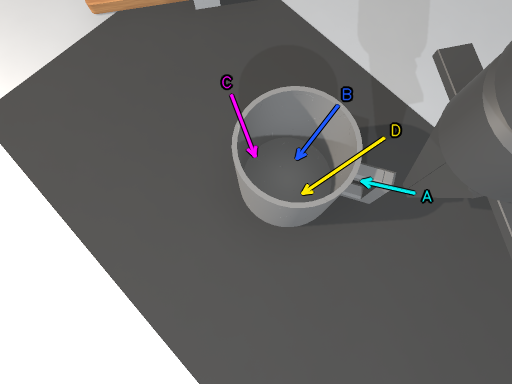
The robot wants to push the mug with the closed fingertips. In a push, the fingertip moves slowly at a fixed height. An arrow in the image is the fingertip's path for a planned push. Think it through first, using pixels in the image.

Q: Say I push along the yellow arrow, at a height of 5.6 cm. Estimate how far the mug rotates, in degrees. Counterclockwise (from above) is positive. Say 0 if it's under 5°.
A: Center of mass: [297, 169]
Path: [383, 138] to [303, 193]
Looking along the push, its line passes 2.1 cm left of the center of mass.
Pushing on the left turns it clockwise.
Answer: -22
